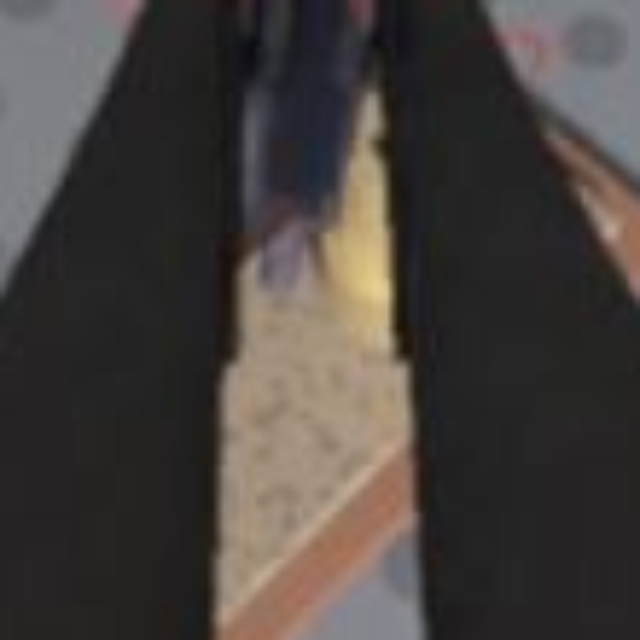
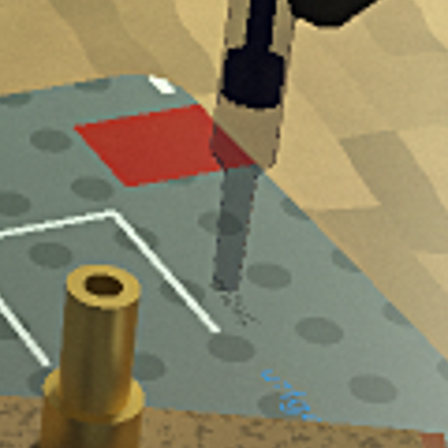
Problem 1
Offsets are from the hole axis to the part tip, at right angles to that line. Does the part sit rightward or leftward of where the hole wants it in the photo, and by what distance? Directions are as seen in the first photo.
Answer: Leftward, 10.8 mm
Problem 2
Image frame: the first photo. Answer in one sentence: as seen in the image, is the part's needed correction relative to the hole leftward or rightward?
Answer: Its needed correction is rightward.
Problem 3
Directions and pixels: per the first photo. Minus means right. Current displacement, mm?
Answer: 10.8 mm
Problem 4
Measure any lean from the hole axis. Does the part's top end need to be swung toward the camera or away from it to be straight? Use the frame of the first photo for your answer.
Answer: The top end needs to be swung away from the camera.
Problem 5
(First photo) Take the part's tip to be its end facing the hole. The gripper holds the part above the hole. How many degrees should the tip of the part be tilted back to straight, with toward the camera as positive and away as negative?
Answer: +7°
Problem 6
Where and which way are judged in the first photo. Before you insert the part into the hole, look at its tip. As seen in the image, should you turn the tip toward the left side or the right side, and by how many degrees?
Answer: The right side, 4 degrees
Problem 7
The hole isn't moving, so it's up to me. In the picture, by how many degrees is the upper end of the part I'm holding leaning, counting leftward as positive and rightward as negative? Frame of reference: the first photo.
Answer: -4°
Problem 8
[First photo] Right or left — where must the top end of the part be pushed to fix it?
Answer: It must be pushed to the left.
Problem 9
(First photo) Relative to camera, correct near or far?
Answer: Far
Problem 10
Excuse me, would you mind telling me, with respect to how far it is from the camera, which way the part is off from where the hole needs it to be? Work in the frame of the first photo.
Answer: Too near the camera
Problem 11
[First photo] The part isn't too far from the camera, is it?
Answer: No, it isn't.
